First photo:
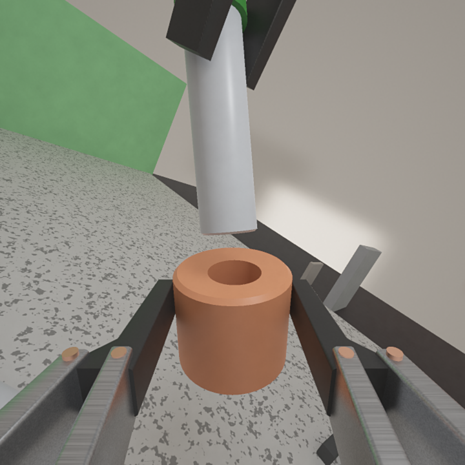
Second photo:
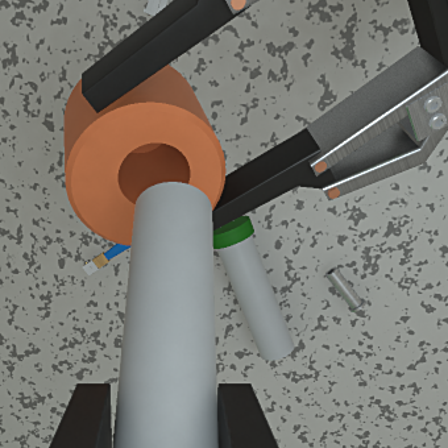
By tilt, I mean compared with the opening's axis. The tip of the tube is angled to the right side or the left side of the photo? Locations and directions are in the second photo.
It is angled to the right side.

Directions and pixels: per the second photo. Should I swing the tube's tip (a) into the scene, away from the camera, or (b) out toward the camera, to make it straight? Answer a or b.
a

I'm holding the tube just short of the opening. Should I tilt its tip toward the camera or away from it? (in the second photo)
Away from the camera.

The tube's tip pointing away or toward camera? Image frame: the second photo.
toward

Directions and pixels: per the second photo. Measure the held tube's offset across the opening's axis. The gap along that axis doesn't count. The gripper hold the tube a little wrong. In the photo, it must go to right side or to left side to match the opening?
Left side

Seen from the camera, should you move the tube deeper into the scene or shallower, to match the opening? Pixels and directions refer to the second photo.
Shallower

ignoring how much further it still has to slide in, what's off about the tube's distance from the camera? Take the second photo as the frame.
it's too far
